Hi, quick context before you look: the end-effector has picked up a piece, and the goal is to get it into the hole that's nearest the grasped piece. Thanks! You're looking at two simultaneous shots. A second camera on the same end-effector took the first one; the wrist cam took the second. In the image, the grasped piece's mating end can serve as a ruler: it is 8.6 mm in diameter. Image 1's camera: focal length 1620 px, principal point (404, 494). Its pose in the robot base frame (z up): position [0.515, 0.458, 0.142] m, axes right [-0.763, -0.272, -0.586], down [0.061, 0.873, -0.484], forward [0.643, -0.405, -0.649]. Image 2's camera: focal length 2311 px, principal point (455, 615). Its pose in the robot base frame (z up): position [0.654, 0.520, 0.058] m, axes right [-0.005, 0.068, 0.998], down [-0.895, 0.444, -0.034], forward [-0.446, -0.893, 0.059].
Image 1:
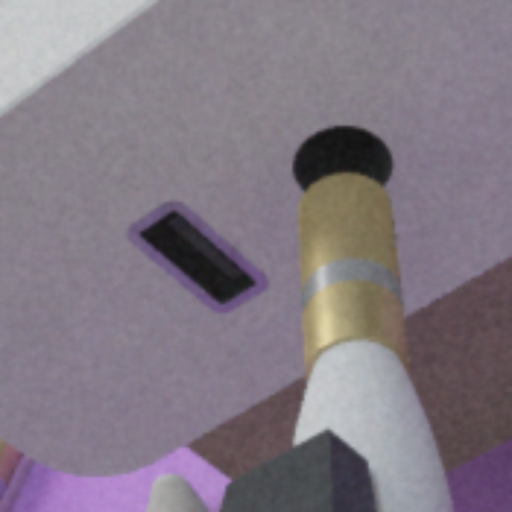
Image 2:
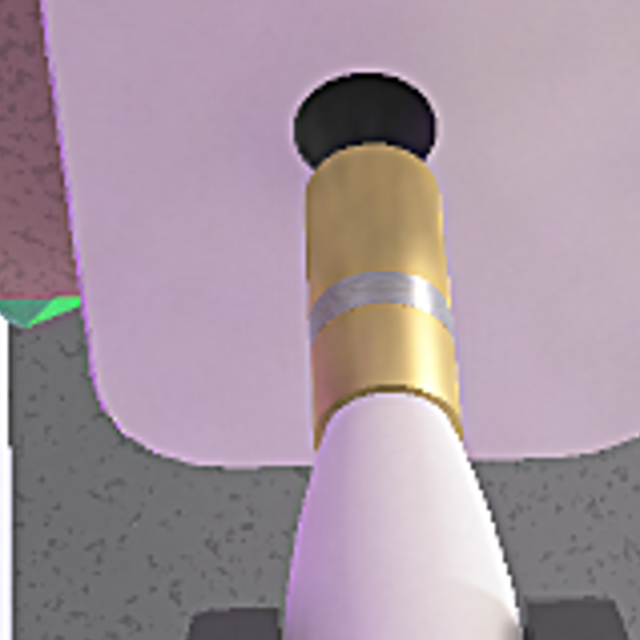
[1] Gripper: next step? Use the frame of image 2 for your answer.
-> It's lined up and straight, so push it straight in.
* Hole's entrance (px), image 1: (342, 166)
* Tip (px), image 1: (345, 209)
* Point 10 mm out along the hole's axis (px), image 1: (348, 238)
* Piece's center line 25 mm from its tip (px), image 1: (360, 410)
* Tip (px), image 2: (371, 194)
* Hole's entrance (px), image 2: (365, 130)
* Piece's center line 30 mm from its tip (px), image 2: (396, 560)
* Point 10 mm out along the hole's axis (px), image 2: (371, 235)
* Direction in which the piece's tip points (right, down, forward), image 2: [-0.07, -0.78, 0.62]
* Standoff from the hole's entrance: 6.2 mm
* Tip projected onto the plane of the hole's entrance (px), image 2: (367, 130)
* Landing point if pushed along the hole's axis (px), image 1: (341, 165)
